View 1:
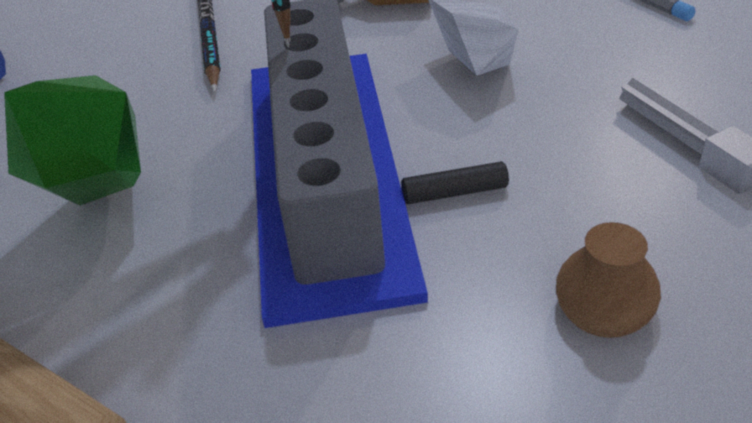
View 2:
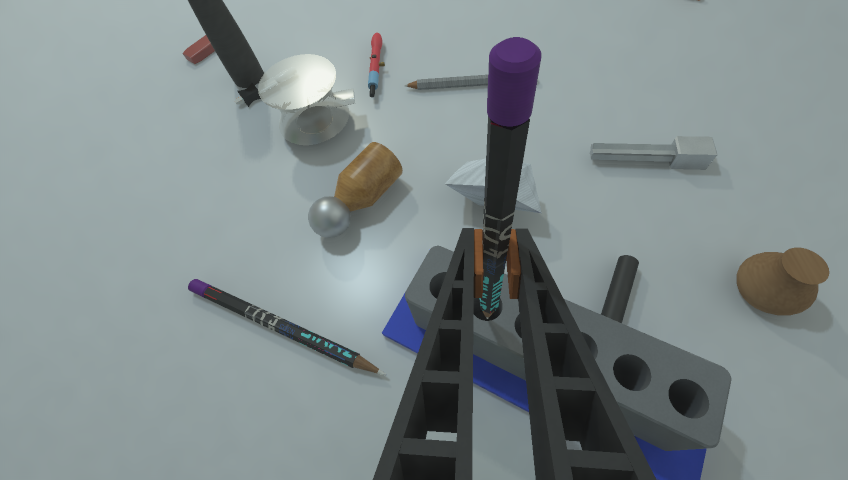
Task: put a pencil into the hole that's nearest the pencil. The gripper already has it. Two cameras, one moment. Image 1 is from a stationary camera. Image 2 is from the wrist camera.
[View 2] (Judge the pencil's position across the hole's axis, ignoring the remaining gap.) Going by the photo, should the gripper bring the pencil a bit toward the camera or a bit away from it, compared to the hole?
A bit away from the camera, 6 mm.

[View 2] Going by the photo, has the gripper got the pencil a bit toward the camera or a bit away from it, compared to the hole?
A bit toward the camera, 6 mm.

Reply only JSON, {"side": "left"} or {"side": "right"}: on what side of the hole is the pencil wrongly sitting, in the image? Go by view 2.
{"side": "right"}
